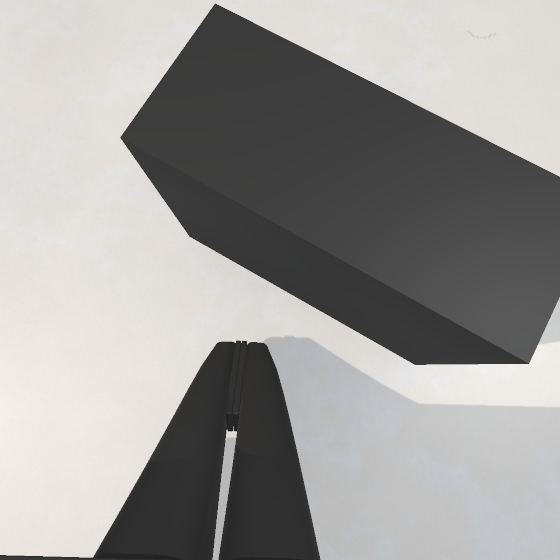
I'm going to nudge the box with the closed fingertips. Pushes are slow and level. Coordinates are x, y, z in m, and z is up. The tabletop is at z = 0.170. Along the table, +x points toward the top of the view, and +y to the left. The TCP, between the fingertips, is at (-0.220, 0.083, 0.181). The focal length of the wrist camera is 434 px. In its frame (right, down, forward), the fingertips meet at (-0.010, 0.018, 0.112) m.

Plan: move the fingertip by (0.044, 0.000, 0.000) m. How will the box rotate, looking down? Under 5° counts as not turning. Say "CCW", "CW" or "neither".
CW
